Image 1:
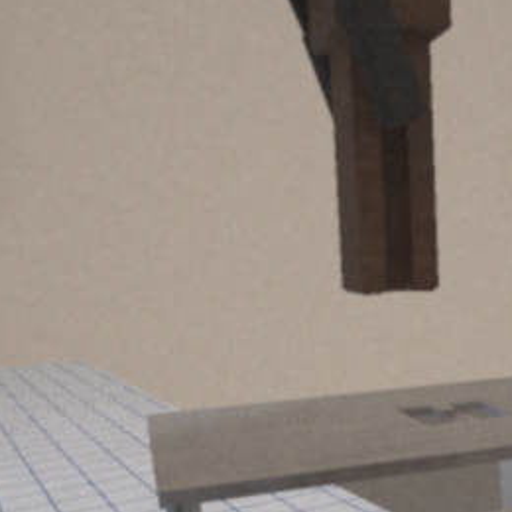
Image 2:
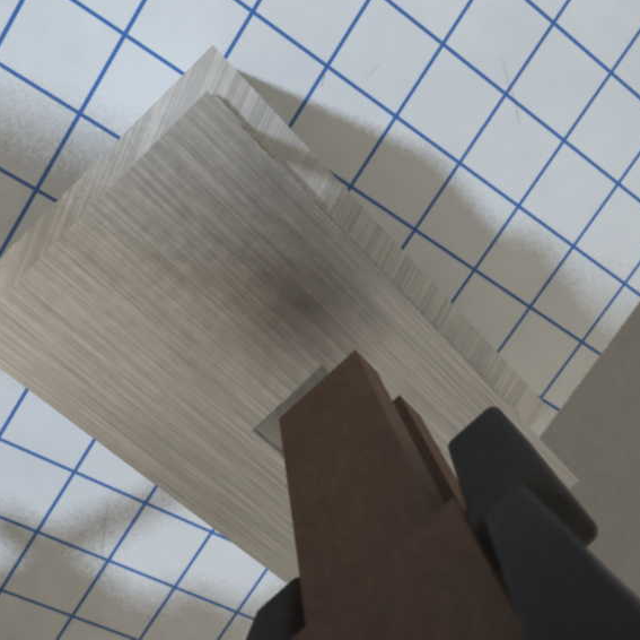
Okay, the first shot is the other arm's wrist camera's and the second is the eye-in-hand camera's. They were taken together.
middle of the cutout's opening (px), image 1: (455, 410)
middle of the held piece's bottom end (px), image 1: (389, 291)
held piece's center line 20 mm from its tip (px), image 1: (385, 216)
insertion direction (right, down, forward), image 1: [0.04, 0.99, 0.14]
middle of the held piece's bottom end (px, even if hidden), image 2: (350, 414)
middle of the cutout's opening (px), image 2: (320, 429)
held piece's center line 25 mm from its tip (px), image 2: (372, 476)
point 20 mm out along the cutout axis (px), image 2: (329, 468)
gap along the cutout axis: 31 mm
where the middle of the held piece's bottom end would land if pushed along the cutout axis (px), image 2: (330, 360)
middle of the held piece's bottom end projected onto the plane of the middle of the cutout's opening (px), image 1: (394, 405)

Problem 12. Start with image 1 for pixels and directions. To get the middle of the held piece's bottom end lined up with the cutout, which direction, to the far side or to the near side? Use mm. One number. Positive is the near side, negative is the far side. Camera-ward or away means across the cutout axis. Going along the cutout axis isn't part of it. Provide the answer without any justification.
10

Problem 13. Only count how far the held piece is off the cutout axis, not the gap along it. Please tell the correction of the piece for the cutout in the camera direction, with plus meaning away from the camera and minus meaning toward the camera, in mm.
-10 mm

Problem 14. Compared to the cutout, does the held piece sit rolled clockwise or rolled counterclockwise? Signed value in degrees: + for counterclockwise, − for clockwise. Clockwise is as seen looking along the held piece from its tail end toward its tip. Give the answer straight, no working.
-1

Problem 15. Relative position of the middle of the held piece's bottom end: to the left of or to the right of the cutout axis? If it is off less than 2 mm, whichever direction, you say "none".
left

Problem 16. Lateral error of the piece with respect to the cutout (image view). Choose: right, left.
Left
